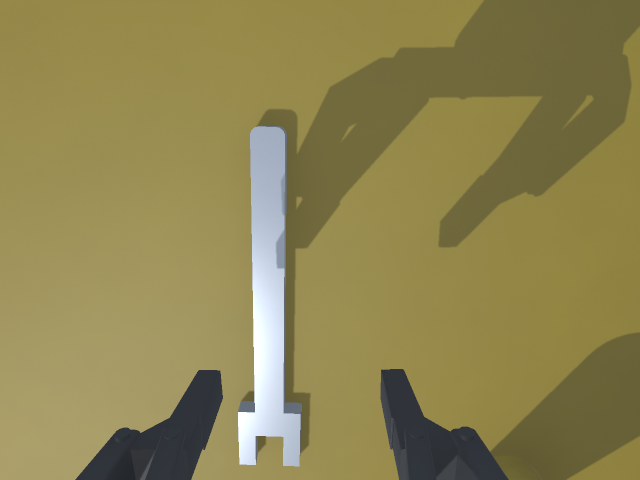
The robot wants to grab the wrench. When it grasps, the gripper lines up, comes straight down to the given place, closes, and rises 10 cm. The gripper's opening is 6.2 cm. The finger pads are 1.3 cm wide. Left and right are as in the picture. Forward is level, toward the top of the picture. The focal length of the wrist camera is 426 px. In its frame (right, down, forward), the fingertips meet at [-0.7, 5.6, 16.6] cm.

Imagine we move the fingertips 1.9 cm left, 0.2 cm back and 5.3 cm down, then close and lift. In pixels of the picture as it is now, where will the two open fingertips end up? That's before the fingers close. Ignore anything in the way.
[209, 322] and [330, 322]

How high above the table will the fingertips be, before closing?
0.3 cm

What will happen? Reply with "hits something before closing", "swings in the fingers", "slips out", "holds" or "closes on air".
holds

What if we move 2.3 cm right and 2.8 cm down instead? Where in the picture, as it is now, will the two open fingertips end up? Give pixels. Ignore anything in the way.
[286, 346] and [423, 345]

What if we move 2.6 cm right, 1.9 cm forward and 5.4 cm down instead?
[296, 285] and [421, 284]

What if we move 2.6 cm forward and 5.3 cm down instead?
[242, 273] and [369, 272]

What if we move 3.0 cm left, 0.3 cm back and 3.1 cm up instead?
[109, 449] and [300, 449]

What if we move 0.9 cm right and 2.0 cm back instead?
[246, 426] and [400, 426]
